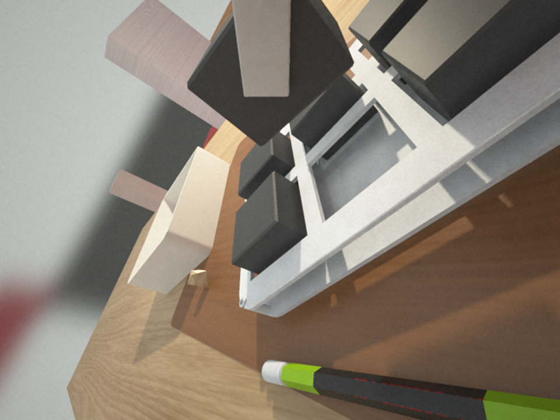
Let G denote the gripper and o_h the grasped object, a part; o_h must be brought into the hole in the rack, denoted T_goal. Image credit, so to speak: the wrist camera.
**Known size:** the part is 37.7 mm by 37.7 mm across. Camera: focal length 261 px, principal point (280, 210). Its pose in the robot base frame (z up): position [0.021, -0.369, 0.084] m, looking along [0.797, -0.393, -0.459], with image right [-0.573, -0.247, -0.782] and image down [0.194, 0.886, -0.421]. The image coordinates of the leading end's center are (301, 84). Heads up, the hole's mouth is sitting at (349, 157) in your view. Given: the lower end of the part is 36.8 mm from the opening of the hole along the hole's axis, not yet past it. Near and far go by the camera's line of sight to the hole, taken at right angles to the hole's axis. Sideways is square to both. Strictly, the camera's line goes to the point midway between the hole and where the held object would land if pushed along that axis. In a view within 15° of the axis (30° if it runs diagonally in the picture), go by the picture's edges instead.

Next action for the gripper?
Tilt the part's rear end 6 degrees toward the bottom of the picture, pivoting on its leading end. Turn it 7 degrees anticlockwise, as seen from its rear end. Move the part 9.5 mm toward the bottom of the picture. Then slide it straight in.
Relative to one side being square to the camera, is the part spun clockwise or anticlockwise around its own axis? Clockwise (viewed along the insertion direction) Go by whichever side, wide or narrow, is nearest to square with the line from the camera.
clockwise
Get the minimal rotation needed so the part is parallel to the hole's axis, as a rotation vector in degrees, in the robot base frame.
[-2, 5, 0]
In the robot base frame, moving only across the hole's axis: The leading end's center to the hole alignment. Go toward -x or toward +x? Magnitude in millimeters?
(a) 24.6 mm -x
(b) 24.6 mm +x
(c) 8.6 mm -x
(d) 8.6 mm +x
d
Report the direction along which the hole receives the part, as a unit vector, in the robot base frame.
[0.00, 0.00, -1.00]
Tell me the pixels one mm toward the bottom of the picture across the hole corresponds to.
2.4
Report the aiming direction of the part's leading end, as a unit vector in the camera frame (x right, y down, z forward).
[0.71, 0.47, 0.52]
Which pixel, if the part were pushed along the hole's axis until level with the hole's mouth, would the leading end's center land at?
(367, 141)
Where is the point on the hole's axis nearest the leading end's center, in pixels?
(284, 106)
